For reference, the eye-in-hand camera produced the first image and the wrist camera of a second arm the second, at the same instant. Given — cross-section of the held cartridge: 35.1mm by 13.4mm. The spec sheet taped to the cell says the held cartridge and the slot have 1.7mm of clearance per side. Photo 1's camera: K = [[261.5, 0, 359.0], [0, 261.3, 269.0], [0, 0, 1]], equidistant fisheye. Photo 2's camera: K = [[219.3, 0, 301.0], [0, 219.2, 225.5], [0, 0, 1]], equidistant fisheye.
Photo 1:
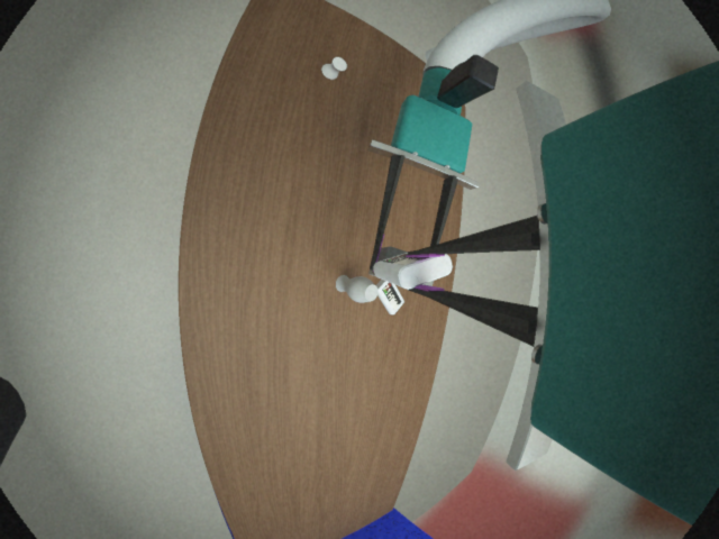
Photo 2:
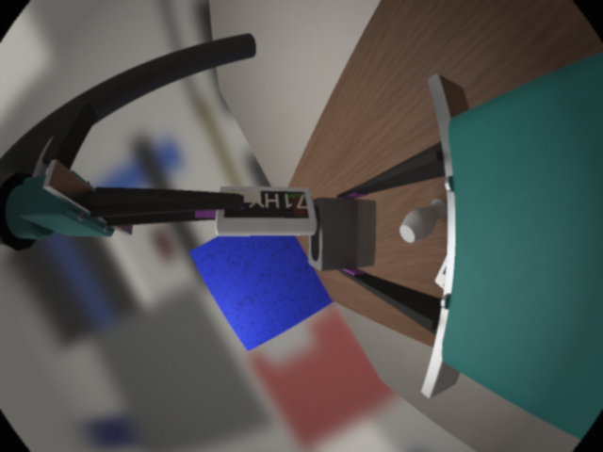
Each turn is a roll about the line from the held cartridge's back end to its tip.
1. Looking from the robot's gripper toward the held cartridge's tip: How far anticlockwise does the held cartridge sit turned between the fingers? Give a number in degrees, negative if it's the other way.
18

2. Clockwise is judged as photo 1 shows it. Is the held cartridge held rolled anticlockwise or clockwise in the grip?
anticlockwise

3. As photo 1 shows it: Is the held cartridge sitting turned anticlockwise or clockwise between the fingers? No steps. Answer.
anticlockwise

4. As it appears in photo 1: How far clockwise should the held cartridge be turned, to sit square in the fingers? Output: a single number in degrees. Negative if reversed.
18
